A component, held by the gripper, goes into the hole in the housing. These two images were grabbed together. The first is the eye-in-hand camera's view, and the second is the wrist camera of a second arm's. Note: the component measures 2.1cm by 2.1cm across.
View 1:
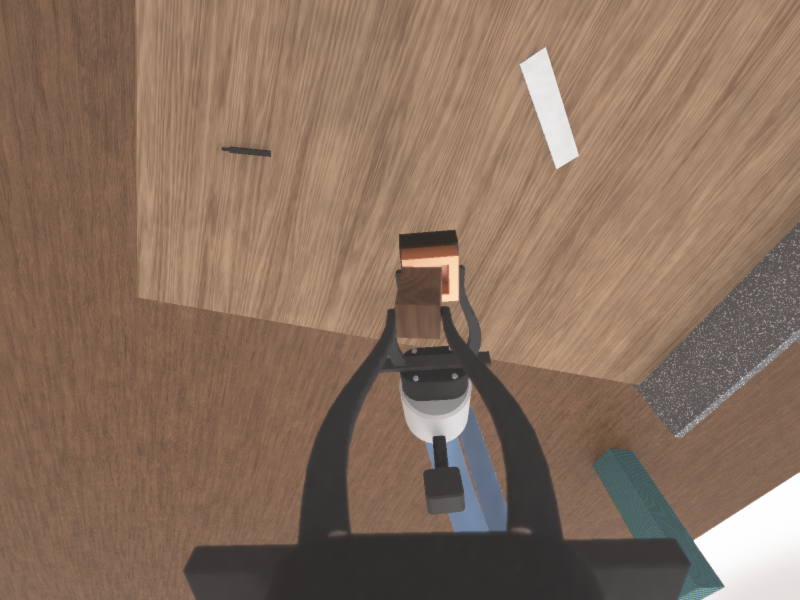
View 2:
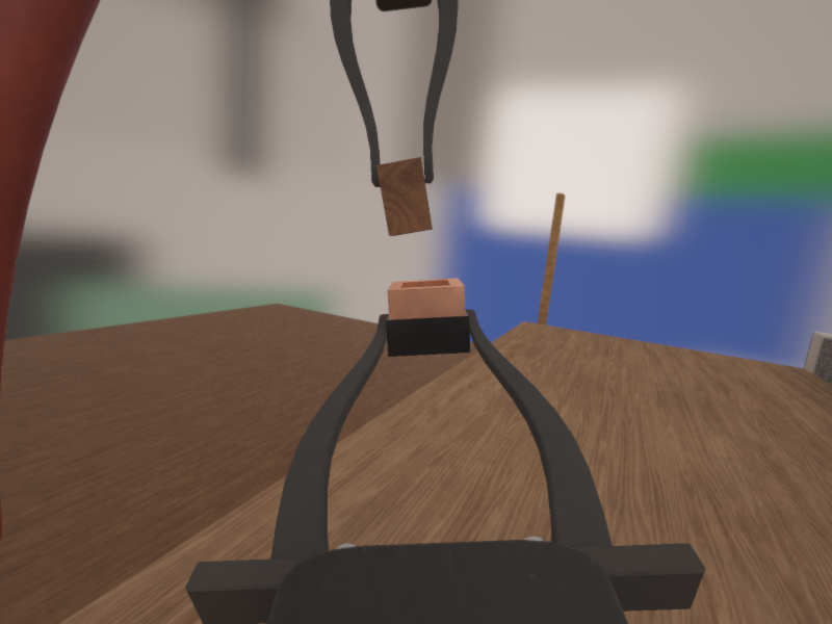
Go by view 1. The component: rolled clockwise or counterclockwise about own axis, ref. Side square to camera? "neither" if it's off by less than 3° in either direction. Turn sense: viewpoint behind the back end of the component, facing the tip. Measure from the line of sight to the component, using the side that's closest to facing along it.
Counterclockwise

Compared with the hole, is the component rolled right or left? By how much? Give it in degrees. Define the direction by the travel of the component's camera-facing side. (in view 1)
2° right

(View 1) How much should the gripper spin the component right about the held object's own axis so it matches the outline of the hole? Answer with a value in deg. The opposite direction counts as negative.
-2

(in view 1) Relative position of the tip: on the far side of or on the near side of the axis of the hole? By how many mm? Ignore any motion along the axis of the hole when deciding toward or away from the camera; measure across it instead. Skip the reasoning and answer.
16.4 mm to the near side

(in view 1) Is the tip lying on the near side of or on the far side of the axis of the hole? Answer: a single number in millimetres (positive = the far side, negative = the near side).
-16.4
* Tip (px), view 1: (422, 283)
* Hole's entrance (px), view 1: (431, 281)
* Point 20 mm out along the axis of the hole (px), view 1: (433, 301)
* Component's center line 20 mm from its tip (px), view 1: (419, 305)
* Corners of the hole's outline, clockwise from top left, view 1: (411, 267), (448, 264), (449, 294), (414, 296)
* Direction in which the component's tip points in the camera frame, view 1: [0.11, -0.61, 0.79]
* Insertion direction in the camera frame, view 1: [0.00, -0.61, 0.79]
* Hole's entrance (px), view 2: (425, 283)
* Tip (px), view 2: (411, 232)
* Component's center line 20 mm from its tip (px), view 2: (404, 191)
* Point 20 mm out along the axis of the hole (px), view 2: (423, 240)
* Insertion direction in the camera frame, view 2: [0.06, 0.98, 0.18]
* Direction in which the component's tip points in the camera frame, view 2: [0.17, 0.97, 0.16]
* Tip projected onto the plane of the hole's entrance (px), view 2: (414, 280)
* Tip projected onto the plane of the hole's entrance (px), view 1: (420, 259)
